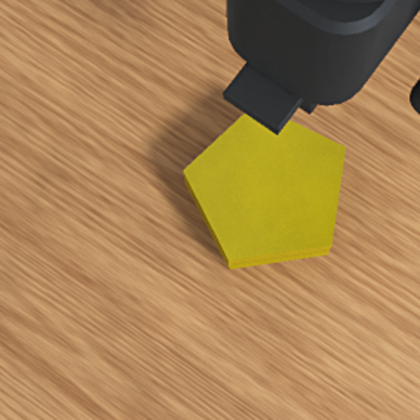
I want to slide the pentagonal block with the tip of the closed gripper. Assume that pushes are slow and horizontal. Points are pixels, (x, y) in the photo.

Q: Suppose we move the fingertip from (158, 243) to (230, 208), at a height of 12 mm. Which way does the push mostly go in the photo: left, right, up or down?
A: right

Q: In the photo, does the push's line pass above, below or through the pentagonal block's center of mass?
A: Through it

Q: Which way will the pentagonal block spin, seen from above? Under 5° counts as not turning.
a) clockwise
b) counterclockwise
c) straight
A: c
